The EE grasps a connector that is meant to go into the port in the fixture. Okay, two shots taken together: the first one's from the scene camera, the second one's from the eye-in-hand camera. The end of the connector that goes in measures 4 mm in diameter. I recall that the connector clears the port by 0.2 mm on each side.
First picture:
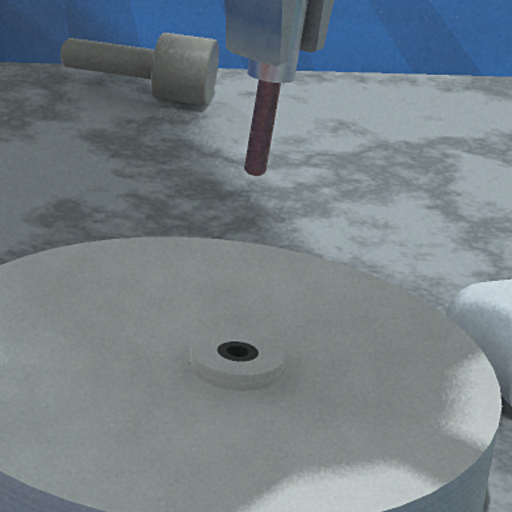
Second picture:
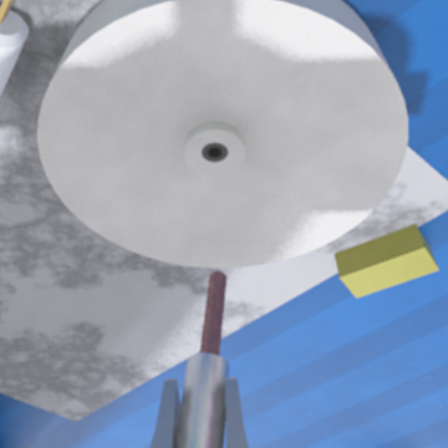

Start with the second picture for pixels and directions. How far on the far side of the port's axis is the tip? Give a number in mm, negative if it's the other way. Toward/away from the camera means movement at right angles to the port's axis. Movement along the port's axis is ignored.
0

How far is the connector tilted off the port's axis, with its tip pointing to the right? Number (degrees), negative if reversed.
+7

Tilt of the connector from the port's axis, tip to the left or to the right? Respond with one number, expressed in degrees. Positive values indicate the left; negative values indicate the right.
-7

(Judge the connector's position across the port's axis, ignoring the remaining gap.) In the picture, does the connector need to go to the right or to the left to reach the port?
It needs to go to the left.
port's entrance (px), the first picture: (237, 351)
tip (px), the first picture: (254, 173)
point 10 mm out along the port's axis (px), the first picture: (242, 304)
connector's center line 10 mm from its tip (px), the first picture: (263, 119)
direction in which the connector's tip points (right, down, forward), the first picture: [-0.12, 0.91, 0.40]
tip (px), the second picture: (218, 274)
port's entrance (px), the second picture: (214, 152)
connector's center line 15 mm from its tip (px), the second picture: (210, 347)
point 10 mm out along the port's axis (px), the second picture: (214, 179)
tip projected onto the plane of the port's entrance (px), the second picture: (218, 151)
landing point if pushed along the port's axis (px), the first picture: (236, 353)
